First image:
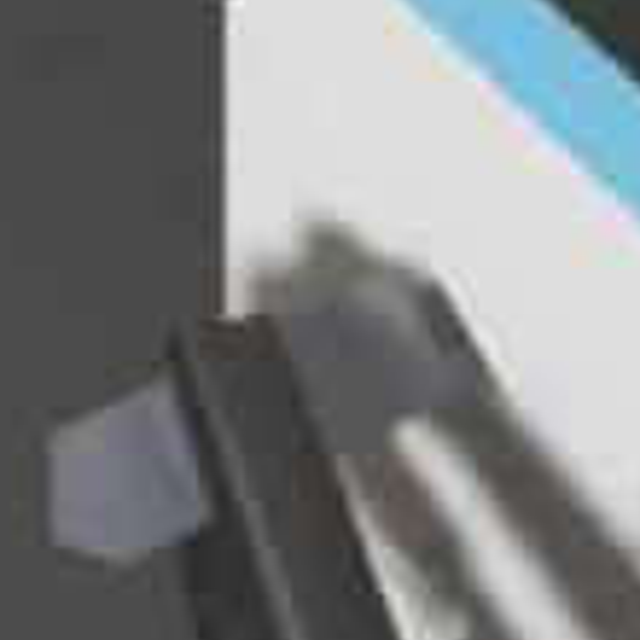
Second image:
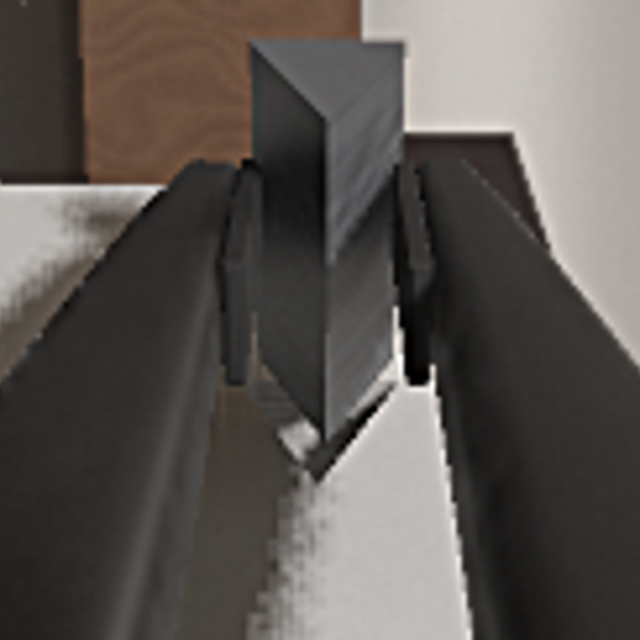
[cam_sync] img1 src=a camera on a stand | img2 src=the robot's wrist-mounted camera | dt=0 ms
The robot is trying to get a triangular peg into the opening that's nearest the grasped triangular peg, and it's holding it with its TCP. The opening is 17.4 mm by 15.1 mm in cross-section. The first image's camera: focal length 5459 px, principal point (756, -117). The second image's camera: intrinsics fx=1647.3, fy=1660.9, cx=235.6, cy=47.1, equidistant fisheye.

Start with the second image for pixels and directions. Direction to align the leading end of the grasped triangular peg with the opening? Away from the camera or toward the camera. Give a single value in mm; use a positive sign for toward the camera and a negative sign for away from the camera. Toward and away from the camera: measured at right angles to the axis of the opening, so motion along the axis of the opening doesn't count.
0.3

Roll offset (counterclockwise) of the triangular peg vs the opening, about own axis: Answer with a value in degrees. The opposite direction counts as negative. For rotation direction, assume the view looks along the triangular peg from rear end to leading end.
0

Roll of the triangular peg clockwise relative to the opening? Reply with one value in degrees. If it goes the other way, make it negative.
0
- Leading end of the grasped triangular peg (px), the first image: (414, 344)
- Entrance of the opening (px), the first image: (447, 336)
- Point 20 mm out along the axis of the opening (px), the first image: (278, 420)
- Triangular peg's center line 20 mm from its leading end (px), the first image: (244, 429)
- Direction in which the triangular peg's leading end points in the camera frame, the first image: [0.78, -0.36, 0.51]
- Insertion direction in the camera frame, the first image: [0.78, -0.36, 0.51]
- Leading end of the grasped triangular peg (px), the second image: (325, 386)
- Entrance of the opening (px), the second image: (318, 413)
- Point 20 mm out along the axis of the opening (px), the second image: (318, 267)
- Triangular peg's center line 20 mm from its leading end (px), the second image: (327, 235)
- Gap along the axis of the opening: 3.7 mm
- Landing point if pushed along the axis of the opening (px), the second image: (325, 411)
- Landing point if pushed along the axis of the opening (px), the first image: (445, 328)
